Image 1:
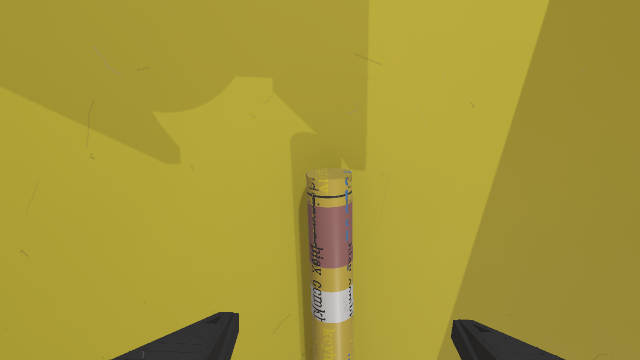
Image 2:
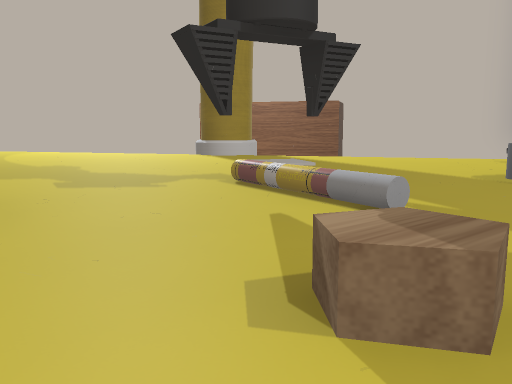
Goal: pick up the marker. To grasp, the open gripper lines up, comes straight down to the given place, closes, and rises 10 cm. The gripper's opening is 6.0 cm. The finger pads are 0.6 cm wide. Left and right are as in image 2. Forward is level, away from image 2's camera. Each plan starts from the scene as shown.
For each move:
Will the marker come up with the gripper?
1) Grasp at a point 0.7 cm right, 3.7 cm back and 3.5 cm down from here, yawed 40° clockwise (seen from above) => No
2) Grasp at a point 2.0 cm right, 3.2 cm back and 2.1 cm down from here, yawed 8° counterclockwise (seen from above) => No
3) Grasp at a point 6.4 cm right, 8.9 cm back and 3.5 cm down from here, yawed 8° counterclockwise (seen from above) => No
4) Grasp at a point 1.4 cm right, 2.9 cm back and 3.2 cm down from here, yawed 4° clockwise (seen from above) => No
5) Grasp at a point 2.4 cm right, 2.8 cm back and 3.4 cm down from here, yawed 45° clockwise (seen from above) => No
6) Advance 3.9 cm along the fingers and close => Yes
